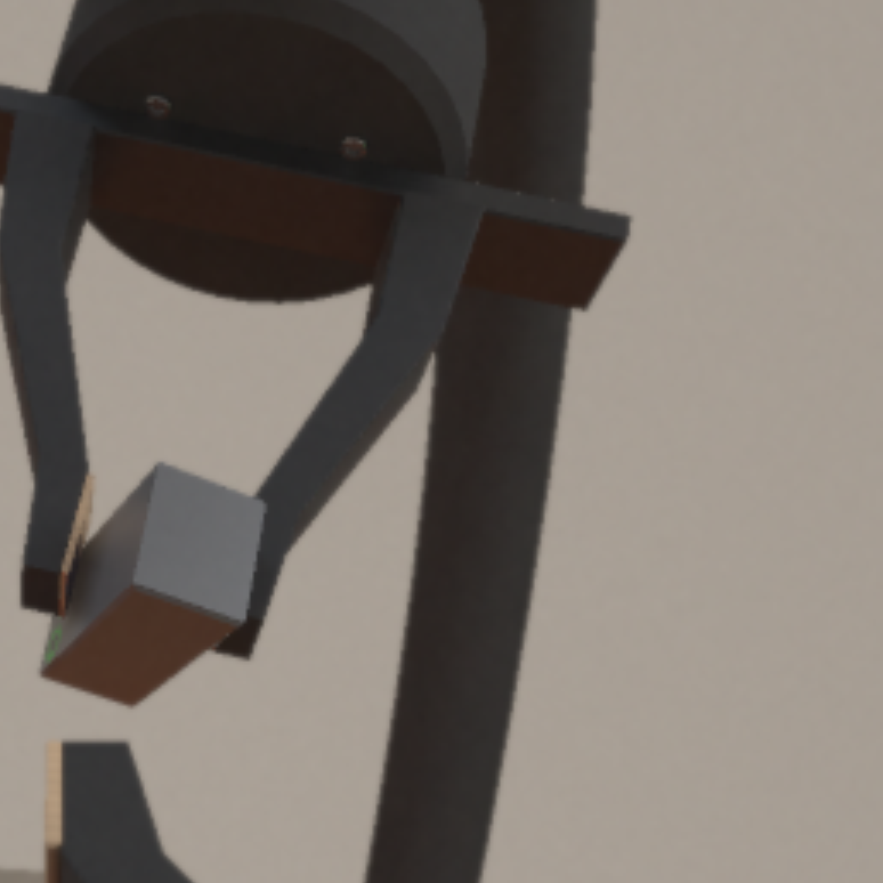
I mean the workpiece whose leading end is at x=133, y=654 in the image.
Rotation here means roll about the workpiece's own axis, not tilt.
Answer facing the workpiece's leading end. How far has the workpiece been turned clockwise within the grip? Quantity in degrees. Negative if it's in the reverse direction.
18
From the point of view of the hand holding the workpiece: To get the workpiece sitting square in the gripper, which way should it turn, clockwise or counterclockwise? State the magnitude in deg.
18° clockwise
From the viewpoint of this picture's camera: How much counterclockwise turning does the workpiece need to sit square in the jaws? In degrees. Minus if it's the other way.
18
